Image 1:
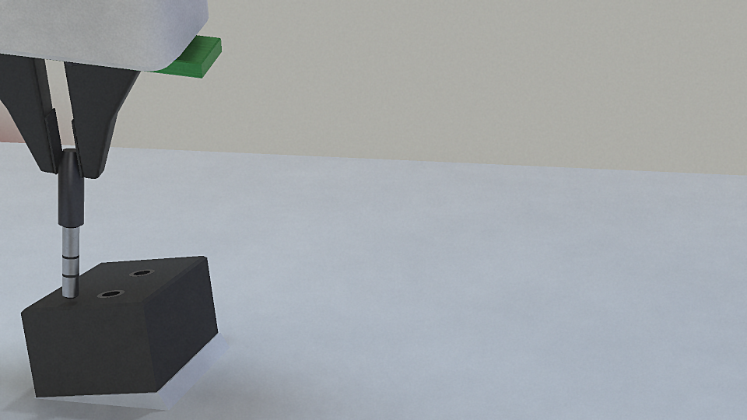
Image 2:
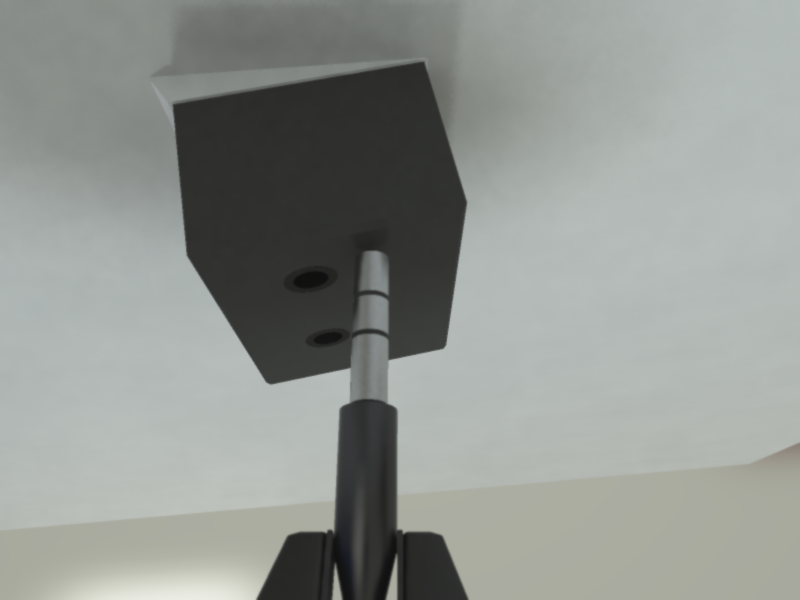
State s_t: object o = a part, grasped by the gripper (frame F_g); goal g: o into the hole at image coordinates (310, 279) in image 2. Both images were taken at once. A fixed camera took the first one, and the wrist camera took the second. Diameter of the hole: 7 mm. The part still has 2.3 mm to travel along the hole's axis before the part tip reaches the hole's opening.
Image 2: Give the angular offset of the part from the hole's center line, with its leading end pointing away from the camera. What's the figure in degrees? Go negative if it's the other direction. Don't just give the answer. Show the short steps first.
If it were straight, the part would be seen about 61° from end-on
It's seen about 58° from end-on
Its tail end leans 61 - 58 = 3° toward the camera, so its leading end points away from the camera
Answer: 3
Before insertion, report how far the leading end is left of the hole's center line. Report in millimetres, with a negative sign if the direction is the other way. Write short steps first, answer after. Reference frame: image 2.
Leading end at [372, 255], hole at [310, 279]
Gap along the axis ≈ 2.3 mm
Pushed straight in, it lands at [369, 244]
Its miss has a component of 64.6 px right
Scale that way ≈ 5.22 px/mm
Offset = 64.6 / 5.22 = 12.4 mm
Answer: -12.4
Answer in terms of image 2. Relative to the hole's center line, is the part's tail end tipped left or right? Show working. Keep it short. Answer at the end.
Leading end at [372, 255]
50 mm back along its center line: [365, 539]
If it were straight, that would be at [434, 533]
The difference has a component of 69.1 px left
At about 6.58 px/mm, that's 69.1 / 6.58 = 10.5 mm
Its tail end leans asin(10.5 / 50) = 12° that way, so its leading end points right
Answer: Left
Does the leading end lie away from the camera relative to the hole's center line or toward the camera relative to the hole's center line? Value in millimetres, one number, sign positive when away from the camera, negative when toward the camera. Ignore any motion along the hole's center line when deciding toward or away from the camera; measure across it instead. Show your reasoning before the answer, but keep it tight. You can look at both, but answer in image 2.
Image 2: leading end at [372, 255], hole at [310, 279]
Image 1: leading end at [70, 296], hole at [110, 294]
Let g be the gap along the axis, d the offset away from image 2's camera, and s the offset to the right in image 2
s ≈ 12.4 mm
In image 2 it looks -2.5 mm out along the axis: 0.89 g + 0.46 d - 0.02 s = -2.5
In image 1 it looks -15.2 mm across the axis (right is positive): 0.44 d - 0.9 s = -15.2
Solving: g = 2.2 mm, d = -9.2 mm
Answer: -9.2
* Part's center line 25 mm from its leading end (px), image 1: [70, 235]
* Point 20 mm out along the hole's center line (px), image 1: [102, 244]
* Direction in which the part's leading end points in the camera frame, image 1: [-0.08, 0.95, 0.29]
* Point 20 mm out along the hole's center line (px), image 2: [327, 374]
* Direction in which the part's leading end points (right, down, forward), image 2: [0.00, -0.88, 0.47]
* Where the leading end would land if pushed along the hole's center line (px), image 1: [71, 302]
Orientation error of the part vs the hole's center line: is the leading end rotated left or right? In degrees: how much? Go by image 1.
9° left
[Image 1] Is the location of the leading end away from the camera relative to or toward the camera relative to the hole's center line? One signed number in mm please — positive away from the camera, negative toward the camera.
-2.6
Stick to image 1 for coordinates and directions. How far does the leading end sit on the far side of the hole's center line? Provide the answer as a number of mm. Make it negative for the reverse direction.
-2.6
